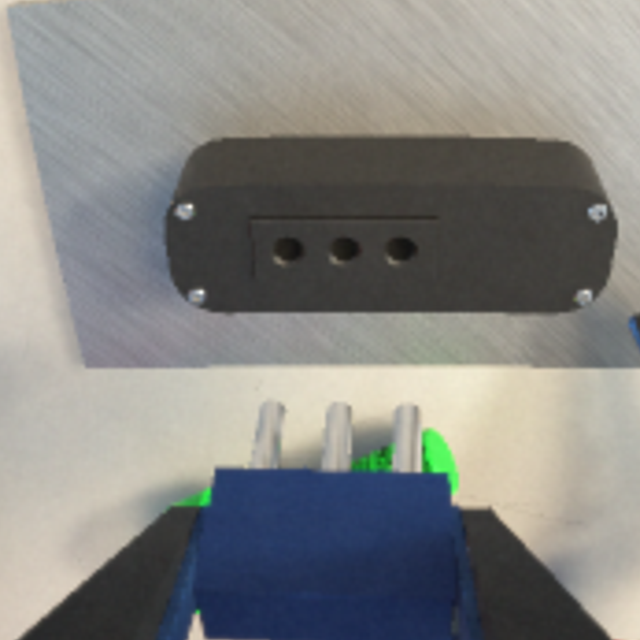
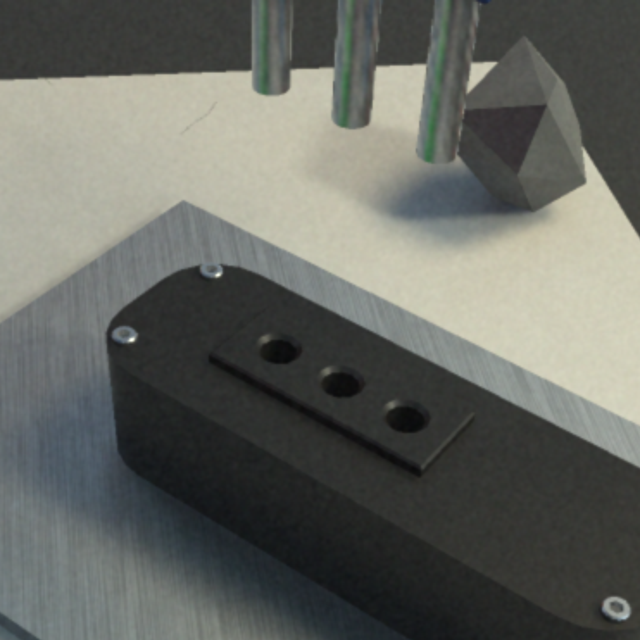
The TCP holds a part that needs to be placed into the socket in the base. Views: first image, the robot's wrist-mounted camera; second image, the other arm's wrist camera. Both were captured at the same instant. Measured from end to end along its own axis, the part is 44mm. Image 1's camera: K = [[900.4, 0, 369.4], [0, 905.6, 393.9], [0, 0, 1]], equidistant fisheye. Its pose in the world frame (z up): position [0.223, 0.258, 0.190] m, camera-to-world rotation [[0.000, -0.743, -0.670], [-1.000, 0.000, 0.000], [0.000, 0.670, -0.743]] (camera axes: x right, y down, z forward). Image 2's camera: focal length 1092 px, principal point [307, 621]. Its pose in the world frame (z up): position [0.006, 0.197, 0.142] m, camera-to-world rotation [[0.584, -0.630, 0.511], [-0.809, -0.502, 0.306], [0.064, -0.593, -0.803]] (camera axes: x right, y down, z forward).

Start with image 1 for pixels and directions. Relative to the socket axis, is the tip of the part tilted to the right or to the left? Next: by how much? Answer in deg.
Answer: right, 2°
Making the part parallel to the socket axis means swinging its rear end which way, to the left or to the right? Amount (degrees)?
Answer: right, 2°
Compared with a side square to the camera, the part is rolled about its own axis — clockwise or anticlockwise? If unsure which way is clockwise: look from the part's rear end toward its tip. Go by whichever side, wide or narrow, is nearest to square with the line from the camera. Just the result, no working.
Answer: anticlockwise
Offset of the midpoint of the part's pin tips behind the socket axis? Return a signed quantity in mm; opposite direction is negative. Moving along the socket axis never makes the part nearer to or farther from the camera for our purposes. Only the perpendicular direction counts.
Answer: 5
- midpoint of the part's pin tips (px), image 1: [339, 411]
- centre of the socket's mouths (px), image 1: [344, 251]
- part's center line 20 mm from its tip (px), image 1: [333, 496]
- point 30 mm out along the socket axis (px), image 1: [340, 339]
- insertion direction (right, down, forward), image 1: [0.00, -0.67, 0.74]
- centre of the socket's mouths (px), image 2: [340, 381]
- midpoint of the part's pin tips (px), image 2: [351, 118]
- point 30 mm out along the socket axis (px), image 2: [361, 207]
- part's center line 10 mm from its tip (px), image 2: [357, 32]
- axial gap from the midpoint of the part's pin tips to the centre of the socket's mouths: 44 mm
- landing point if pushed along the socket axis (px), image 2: [323, 398]
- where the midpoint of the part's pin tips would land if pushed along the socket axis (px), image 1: [344, 270]
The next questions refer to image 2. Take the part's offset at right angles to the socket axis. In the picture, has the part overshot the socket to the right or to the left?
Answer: It has overshot to the left.
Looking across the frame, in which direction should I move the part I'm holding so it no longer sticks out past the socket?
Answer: To the right.
